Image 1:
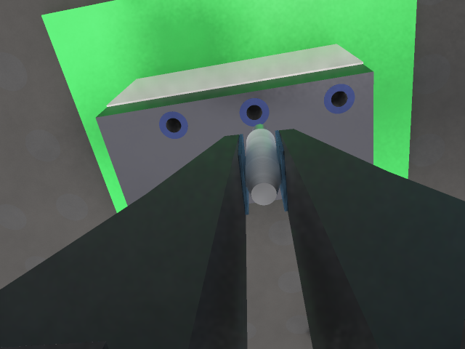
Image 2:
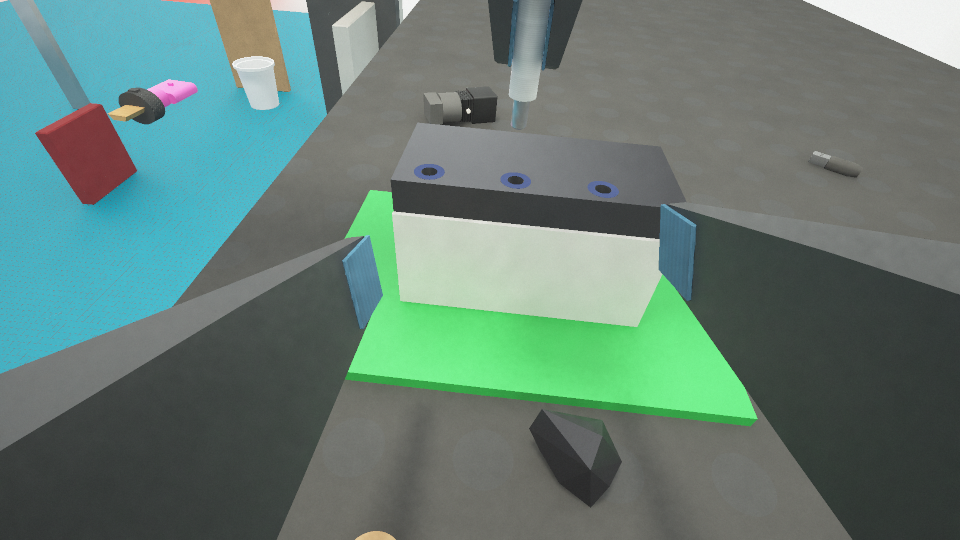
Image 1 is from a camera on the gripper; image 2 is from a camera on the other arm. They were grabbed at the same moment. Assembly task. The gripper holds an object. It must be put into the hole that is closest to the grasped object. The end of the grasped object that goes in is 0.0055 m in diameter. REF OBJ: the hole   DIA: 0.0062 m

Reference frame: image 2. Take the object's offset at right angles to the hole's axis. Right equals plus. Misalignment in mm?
-2 mm

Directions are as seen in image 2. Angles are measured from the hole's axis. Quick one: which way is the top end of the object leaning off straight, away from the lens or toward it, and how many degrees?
Toward the lens, 2°

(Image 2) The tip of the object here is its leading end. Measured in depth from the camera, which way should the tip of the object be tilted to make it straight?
Toward the camera
